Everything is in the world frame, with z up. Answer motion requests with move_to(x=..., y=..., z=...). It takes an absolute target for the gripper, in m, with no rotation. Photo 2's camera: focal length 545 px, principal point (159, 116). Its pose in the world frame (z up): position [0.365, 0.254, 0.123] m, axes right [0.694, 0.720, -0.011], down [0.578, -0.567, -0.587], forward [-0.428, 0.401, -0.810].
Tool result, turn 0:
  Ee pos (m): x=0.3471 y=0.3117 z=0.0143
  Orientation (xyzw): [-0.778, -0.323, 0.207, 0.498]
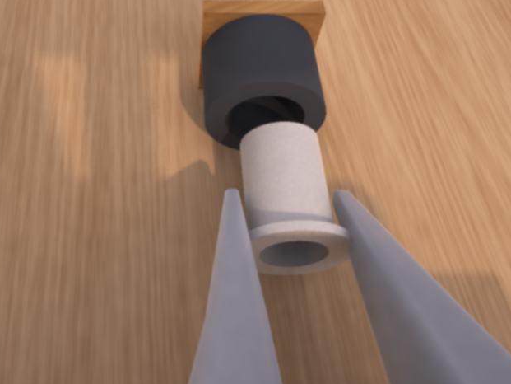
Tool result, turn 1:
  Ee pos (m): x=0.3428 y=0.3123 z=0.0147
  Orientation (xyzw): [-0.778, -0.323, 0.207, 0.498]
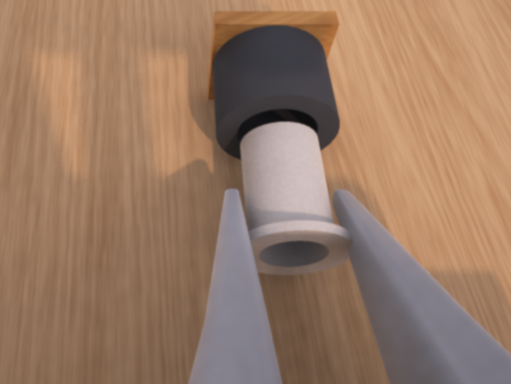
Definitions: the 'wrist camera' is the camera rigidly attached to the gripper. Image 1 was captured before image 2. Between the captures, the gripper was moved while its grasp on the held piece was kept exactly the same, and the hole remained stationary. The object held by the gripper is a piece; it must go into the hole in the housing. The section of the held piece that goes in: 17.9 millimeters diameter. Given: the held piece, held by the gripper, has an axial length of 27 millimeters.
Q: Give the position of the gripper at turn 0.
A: x=0.3471 y=0.3117 z=0.0143
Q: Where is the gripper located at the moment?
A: x=0.3428 y=0.3123 z=0.0147
